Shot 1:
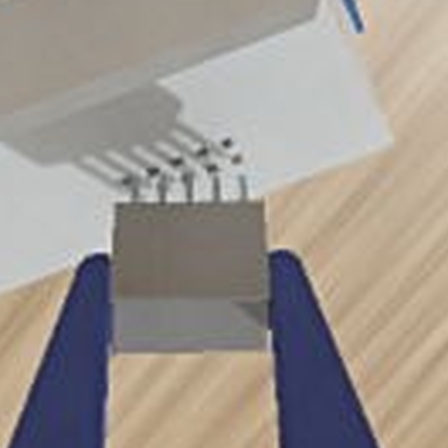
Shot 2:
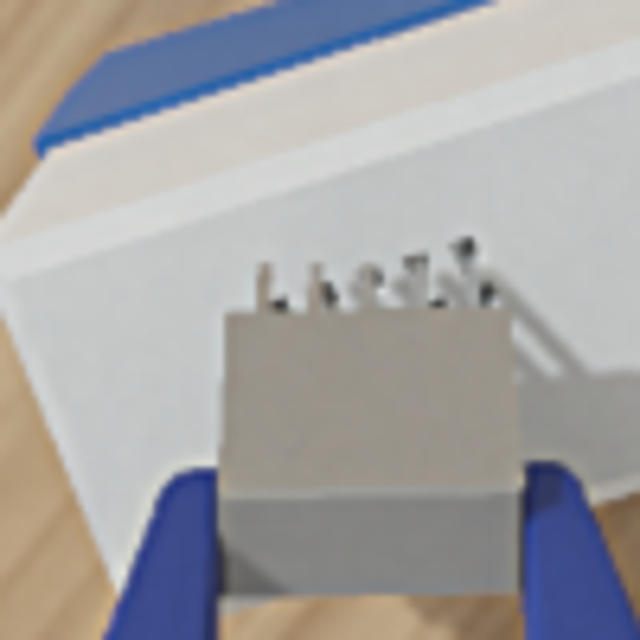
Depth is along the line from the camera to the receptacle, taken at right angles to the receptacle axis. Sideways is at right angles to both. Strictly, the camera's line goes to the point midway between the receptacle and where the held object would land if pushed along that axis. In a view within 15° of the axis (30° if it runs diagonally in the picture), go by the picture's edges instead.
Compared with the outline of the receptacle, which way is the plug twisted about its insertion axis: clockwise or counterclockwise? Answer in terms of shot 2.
It's twisted clockwise.
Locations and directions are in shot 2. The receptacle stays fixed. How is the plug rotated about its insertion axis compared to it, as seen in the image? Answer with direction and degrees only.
clockwise 21 degrees
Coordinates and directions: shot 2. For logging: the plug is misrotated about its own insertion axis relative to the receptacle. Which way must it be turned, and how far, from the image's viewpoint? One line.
counterclockwise 21 degrees
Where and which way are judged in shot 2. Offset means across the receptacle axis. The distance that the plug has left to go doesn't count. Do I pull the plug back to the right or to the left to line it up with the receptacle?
right
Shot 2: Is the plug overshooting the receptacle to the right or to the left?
left
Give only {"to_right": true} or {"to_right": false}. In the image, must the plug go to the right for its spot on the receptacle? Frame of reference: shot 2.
{"to_right": true}
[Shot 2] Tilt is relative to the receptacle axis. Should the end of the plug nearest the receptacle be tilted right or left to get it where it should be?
right
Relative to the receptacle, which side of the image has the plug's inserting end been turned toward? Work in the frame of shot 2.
Left
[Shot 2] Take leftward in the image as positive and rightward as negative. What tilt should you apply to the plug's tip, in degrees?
-12°
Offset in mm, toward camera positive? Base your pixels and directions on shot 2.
1.1 mm
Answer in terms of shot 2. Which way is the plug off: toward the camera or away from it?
Toward the camera, 1.1 mm.
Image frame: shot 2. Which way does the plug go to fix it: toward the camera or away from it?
Away from the camera, 1.1 mm.
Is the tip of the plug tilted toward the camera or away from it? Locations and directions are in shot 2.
toward
